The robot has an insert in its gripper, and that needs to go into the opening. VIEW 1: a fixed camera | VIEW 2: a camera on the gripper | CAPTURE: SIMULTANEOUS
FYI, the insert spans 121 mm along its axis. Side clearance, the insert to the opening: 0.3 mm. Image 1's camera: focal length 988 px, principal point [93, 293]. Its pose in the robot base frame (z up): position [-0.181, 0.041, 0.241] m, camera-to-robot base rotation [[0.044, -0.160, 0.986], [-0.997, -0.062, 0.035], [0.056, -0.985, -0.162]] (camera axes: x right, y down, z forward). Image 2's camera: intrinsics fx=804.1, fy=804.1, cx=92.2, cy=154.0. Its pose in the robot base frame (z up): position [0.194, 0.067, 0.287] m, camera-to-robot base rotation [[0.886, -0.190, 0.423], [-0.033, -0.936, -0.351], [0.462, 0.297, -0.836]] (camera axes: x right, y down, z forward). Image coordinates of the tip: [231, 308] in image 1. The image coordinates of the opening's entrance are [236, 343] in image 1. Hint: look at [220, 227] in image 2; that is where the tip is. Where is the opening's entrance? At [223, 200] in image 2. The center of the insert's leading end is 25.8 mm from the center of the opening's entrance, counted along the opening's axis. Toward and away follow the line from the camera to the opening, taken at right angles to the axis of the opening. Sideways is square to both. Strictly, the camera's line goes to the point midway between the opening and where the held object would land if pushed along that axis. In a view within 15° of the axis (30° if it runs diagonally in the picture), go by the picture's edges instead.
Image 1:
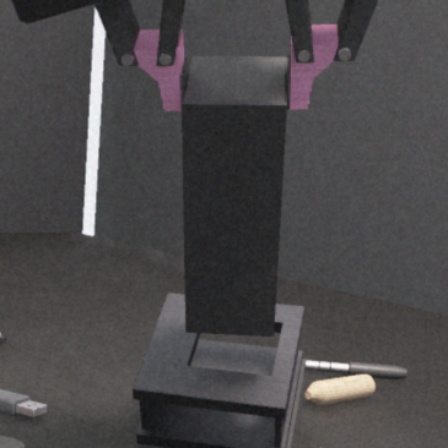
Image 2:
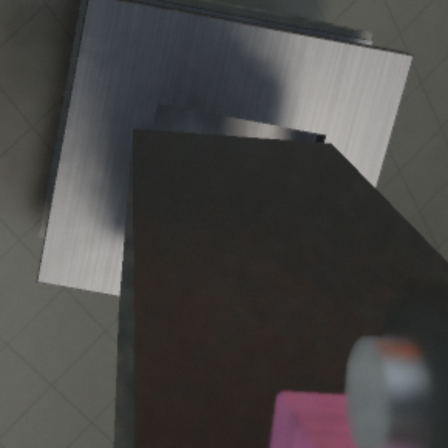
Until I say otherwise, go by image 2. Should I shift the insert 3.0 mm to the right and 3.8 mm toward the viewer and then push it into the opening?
No. That move goes the wrong way. Tilt the insert's back end 2° to the right, pivoting on its tip. Turn it 7° clockwise, as seen from its back end. Move the insert 3.0 mm to the right and 3.8 mm away from the viewer. Then push it straight in.
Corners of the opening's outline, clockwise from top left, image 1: [203, 314], [283, 322], [271, 375], [186, 365]
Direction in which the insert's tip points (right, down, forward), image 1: [0.07, 0.78, 0.63]
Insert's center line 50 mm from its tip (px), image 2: [255, 340]
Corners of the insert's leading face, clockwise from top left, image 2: [138, 133], [323, 146], [299, 315], [124, 302]
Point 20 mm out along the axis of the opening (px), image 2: [236, 227]
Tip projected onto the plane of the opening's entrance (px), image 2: [205, 192]
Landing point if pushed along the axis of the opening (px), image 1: [231, 349]
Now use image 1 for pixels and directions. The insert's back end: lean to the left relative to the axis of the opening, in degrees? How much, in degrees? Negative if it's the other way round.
-1
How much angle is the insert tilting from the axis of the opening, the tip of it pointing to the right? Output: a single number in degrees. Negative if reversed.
-1
